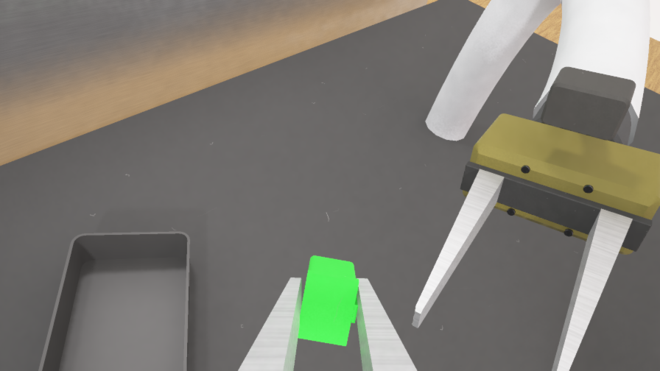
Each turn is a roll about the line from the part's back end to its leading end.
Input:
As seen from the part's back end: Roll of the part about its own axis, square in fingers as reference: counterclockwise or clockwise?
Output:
Clockwise
